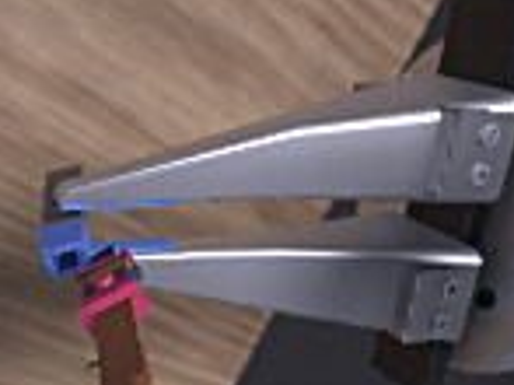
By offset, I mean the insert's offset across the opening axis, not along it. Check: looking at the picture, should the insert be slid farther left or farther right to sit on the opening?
Farther left

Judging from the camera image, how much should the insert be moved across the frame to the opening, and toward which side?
6.8 mm toward the left

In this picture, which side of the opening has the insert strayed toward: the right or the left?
It has strayed toward the right.

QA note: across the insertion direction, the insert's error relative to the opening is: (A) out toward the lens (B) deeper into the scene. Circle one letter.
A

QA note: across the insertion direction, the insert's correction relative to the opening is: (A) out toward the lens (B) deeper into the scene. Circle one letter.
B

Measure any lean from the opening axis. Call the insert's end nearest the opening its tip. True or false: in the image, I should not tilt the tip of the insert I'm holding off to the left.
True

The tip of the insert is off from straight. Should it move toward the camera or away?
toward
